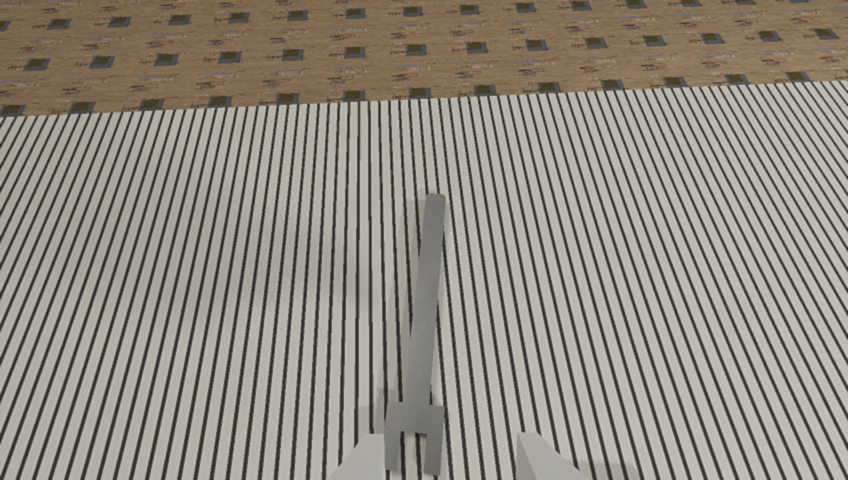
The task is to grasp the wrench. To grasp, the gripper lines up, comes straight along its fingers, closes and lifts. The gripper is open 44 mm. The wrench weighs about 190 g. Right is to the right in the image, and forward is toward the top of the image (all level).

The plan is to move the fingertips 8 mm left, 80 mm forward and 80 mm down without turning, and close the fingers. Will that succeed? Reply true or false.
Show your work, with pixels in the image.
Open fingertips: (388, 299) and (460, 298)
Their height above the table: 17 mm
Way in: clear.
Between the pads: nothing. They close 4 mm short of it.
Answer: false
